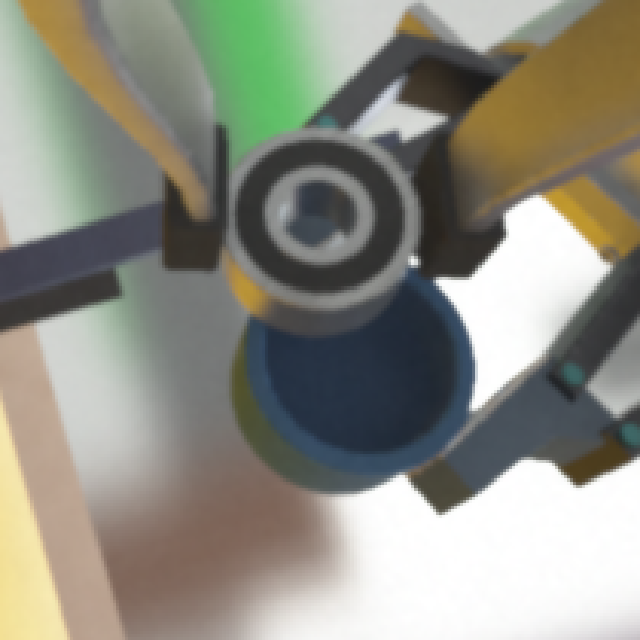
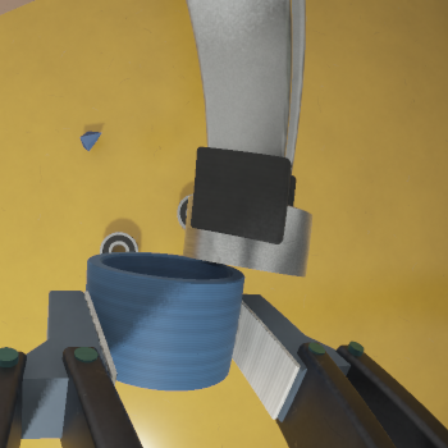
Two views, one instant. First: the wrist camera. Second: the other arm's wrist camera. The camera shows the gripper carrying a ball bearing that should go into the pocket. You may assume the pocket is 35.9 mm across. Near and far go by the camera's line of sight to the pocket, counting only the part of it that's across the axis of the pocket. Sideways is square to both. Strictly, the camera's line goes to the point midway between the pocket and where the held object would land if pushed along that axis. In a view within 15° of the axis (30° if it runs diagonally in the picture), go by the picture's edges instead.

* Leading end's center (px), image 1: (312, 247)
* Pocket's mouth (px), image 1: (361, 355)
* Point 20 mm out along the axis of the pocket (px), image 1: (387, 323)
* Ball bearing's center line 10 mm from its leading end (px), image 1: (316, 227)
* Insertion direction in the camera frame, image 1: [-0.01, 0.41, 0.91]
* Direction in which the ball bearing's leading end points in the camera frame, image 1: [0.09, 0.41, 0.91]
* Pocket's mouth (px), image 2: (166, 264)
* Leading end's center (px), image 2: (244, 264)
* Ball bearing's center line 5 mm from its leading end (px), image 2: (246, 246)
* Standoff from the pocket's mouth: 2.0 mm
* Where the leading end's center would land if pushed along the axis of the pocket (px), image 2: (243, 272)
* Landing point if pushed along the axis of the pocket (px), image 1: (310, 251)
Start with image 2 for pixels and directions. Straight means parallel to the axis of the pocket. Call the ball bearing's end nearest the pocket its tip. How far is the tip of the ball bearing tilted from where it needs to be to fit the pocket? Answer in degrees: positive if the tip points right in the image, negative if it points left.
-2°
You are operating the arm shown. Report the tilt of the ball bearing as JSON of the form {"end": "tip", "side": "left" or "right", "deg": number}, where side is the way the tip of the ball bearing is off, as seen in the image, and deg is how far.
{"end": "tip", "side": "left", "deg": 2}
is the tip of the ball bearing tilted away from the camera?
no
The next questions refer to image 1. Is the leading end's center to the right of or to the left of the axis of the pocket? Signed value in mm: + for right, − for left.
-7.9
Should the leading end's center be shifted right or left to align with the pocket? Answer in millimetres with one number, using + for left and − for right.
-7.9
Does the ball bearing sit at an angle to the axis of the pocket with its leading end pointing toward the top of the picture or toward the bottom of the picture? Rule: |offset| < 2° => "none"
none
